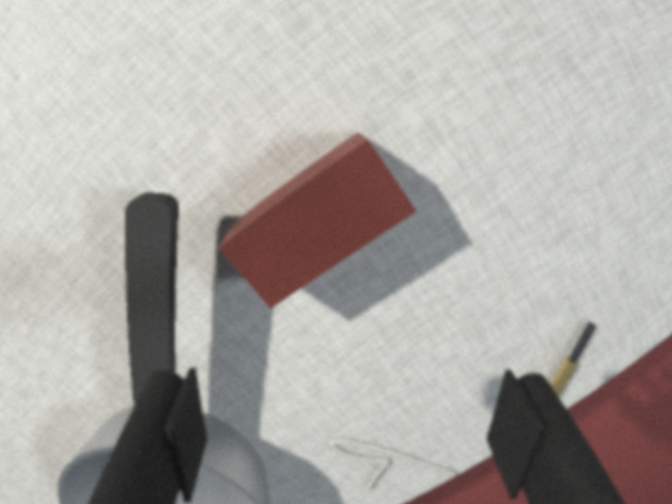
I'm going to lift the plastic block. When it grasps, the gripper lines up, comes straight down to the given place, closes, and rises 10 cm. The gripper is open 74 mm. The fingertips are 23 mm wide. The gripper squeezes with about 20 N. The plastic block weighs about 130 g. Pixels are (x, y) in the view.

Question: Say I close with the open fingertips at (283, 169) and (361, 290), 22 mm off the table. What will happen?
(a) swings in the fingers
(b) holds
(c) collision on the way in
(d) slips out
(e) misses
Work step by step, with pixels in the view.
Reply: Way in: clear.
The fingers overlap it by 23 mm from their tips.
Width at the pads: 38 mm
Once gripped, the pads press on it head-on.
Weight: about 130 g
Center of mass: (316, 215), 1 mm horizontally from the middle of where it's gripped
The pads can hold that.
Answer: b
